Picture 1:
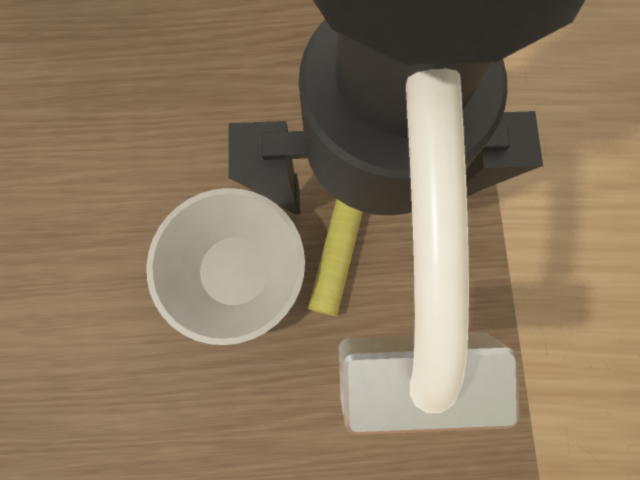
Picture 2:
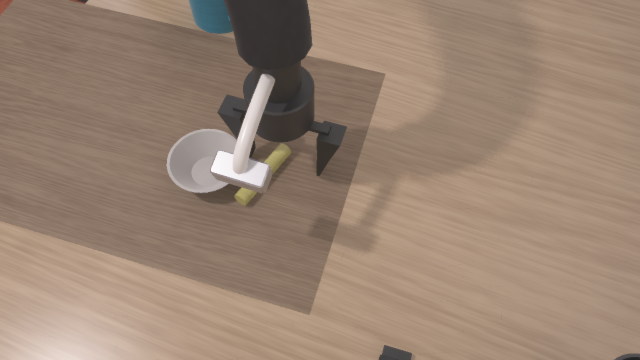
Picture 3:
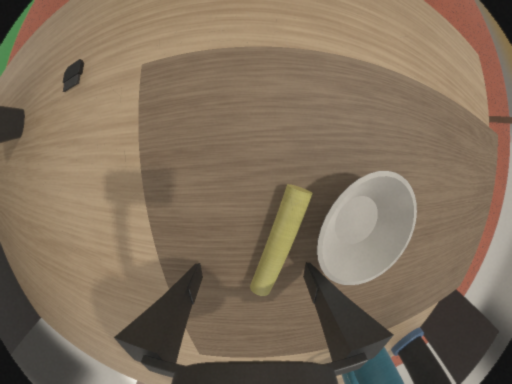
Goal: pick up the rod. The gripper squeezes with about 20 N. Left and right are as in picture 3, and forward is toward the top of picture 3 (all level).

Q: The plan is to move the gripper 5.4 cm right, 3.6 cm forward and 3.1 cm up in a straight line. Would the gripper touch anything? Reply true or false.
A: true
